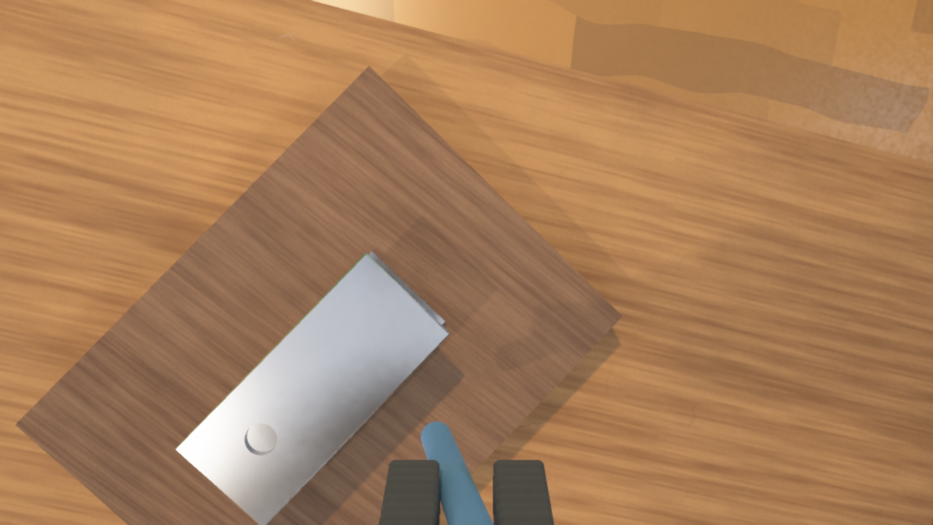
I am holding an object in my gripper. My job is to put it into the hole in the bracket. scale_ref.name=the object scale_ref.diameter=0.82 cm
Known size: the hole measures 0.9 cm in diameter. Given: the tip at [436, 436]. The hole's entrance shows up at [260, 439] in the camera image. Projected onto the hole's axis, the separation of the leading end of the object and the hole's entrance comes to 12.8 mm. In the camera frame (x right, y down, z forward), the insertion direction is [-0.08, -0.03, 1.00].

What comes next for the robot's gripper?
Tilt the object's back end 6 degrees left, pivoting on its tip. Shift the object 45.2 mm left and 18.2 mm away from the camera. Then push it straight in.

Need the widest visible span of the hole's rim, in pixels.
33 px

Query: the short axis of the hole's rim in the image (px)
32 px

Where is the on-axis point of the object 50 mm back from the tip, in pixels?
[466, 515]

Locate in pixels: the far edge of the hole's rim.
[255, 454]

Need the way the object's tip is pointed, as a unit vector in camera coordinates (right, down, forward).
[-0.16, -0.08, 0.98]

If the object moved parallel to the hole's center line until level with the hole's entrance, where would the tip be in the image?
[434, 424]

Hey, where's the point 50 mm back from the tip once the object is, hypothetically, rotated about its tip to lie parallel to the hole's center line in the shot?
[445, 506]
